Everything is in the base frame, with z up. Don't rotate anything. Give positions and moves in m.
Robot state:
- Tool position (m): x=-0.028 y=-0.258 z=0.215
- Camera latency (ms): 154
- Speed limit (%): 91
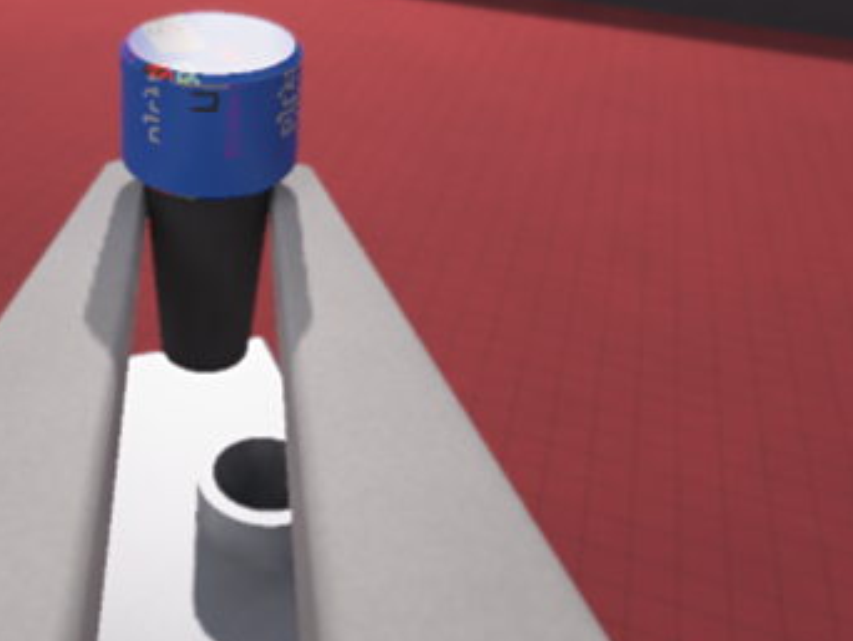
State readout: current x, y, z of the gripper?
x=-0.028 y=-0.258 z=0.215
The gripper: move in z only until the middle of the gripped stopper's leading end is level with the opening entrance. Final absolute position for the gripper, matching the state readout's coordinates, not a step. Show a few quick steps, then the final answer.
Now at x=-0.028 y=-0.258 z=0.215
Move by x=0.000 y=0.000 z=-0.025
x: -0.028 + 0.000 = -0.028
y: -0.258 + 0.000 = -0.258
z: 0.215 - 0.025 = 0.190
Answer: x=-0.028 y=-0.258 z=0.190
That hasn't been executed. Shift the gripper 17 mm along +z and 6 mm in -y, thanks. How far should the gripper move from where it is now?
x=0.000 y=-0.006 z=0.017
